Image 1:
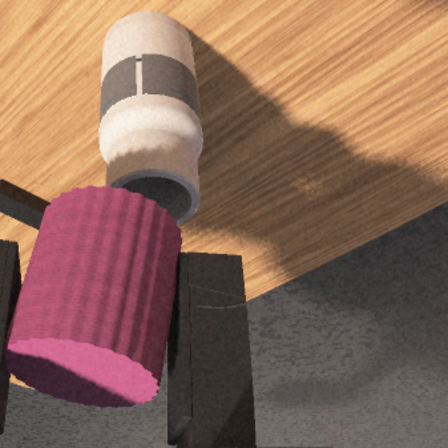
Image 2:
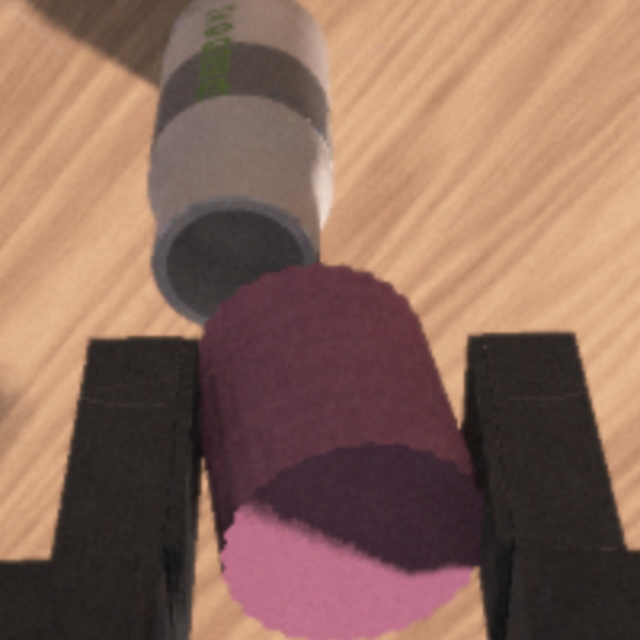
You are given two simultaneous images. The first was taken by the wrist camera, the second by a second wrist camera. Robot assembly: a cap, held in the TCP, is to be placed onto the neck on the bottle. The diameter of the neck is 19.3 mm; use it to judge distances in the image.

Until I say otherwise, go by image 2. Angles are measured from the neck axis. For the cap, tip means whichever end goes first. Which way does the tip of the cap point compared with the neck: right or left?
Left

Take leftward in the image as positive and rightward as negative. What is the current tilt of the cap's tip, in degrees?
9°

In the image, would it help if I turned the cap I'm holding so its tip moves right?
Yes

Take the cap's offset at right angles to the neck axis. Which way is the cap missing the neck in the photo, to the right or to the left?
It's missing it to the right.

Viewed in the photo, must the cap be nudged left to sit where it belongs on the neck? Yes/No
Yes

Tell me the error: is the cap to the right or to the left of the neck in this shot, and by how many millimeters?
To the right, 8.4 millimeters

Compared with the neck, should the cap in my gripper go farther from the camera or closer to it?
It should go closer to the camera.

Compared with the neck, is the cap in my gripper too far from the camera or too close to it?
It's too far from the camera.
